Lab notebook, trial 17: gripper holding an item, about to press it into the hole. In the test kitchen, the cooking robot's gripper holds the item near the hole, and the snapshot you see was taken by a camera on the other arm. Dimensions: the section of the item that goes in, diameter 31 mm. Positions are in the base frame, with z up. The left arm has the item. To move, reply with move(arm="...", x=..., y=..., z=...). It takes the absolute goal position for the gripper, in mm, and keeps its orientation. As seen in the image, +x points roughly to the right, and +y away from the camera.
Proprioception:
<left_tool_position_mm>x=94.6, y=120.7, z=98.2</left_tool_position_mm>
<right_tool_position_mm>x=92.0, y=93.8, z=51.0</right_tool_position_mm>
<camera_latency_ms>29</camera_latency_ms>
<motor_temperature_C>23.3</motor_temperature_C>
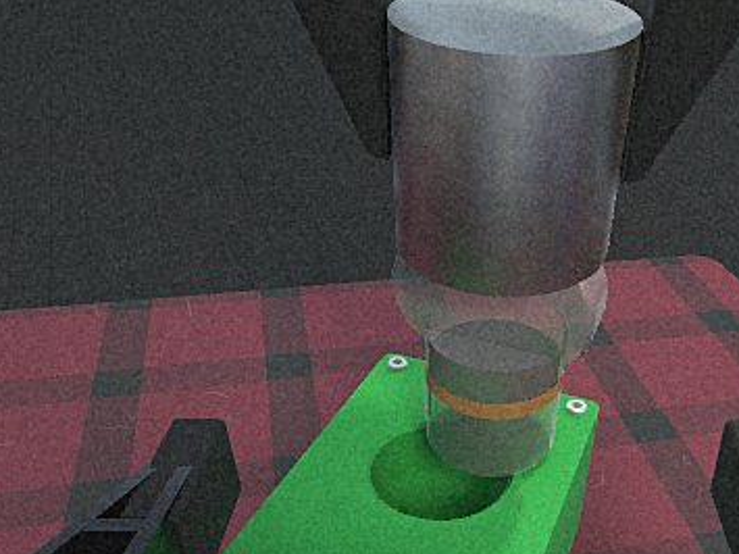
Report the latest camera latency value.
29 ms

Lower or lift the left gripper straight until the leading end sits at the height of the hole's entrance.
move(arm="left", x=94.6, y=120.7, z=97.0)
